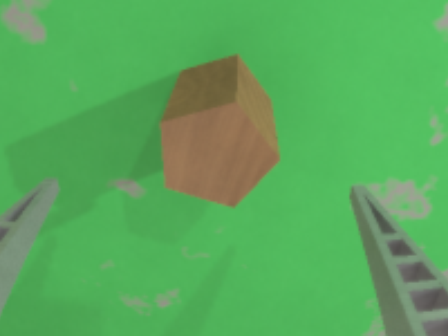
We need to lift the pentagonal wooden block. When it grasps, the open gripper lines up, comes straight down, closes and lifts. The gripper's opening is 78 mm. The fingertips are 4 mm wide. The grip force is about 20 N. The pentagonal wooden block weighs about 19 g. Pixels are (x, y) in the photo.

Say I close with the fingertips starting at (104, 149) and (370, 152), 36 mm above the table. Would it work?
Yes
